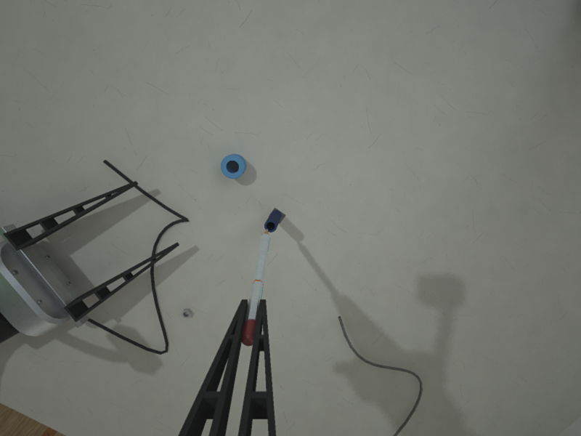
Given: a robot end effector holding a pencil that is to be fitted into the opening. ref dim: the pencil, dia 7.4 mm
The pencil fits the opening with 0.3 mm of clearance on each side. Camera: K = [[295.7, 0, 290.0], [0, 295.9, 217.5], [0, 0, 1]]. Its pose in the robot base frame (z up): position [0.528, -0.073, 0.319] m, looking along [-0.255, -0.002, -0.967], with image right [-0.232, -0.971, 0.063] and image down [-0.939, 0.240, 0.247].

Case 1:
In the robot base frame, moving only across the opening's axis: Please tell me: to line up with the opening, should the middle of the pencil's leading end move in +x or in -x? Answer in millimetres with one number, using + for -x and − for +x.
-1.8

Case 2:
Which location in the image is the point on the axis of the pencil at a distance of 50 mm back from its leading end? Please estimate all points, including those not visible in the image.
(262, 258)

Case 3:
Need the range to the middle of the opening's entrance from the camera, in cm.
27.0 cm

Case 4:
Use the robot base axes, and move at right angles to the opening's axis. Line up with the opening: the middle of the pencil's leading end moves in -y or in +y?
-y

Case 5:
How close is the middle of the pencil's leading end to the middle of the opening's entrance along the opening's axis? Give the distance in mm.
Unclear from nearly end-on: about 0 to 20 mm. A side view would settle it.

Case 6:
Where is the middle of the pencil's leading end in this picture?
(267, 229)

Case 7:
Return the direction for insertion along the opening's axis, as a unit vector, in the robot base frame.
[-0.09, -0.08, -0.99]

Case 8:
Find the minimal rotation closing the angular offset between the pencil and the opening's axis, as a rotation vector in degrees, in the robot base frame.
[1, 14, -1]

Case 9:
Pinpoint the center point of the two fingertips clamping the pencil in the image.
(254, 302)

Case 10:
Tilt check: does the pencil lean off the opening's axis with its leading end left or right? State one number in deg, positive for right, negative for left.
-2.0

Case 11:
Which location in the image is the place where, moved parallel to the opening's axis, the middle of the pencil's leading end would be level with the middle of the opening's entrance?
(267, 229)

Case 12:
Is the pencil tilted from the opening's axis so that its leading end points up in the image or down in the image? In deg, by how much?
up, 13.5°

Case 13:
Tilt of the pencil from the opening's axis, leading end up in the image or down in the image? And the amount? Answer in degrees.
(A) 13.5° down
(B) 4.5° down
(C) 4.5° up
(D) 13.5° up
D

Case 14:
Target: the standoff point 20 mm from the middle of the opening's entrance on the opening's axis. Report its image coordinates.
(268, 231)

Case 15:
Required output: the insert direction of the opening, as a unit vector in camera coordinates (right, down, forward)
[0.04, -0.18, 0.98]

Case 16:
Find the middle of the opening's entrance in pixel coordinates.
(270, 226)

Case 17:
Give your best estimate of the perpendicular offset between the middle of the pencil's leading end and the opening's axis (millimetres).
4.1 mm
